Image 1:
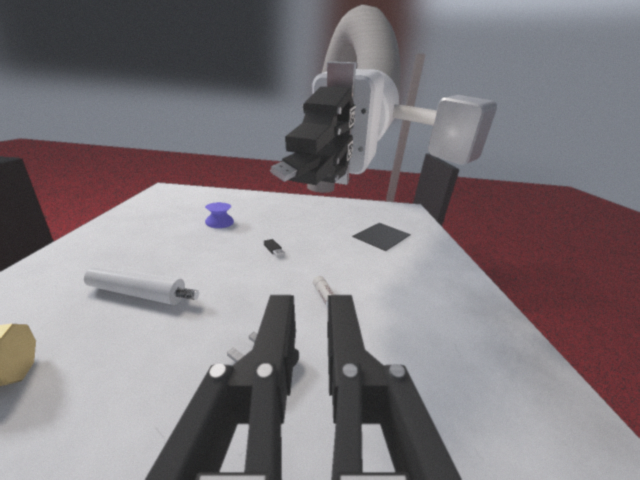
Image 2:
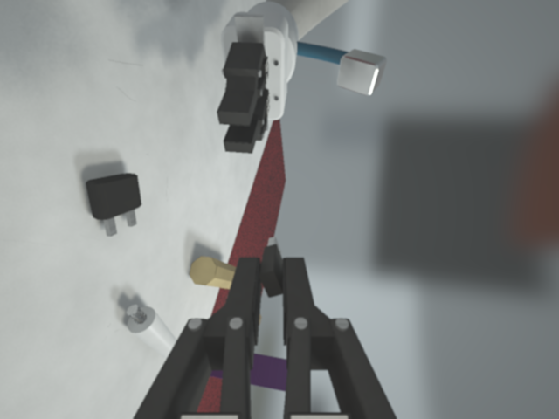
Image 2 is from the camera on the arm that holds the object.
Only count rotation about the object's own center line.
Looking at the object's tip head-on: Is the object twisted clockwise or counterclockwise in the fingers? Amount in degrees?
clockwise, 20 degrees

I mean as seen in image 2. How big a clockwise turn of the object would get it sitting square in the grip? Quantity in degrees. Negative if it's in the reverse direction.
20

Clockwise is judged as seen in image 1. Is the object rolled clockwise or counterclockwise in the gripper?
clockwise
